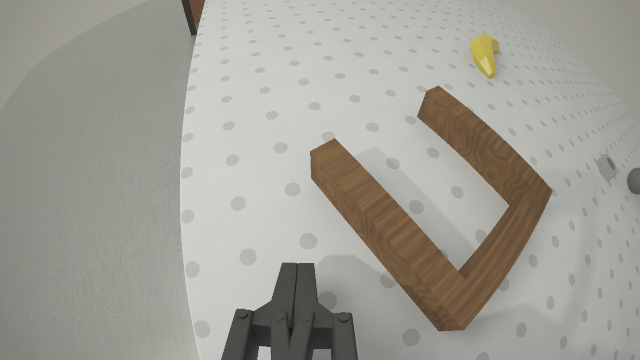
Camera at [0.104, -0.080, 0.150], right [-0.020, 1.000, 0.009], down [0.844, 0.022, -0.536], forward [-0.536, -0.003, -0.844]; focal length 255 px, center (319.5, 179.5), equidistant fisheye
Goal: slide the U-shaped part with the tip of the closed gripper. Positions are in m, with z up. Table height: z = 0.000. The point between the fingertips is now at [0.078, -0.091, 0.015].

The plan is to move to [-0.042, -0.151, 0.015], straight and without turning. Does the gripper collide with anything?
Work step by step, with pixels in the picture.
Path of the gripper's tip: [298, 275] to [234, 114]
Height above the table: 0.015 m to 0.015 m
Nothing is in the way.
Answer: No
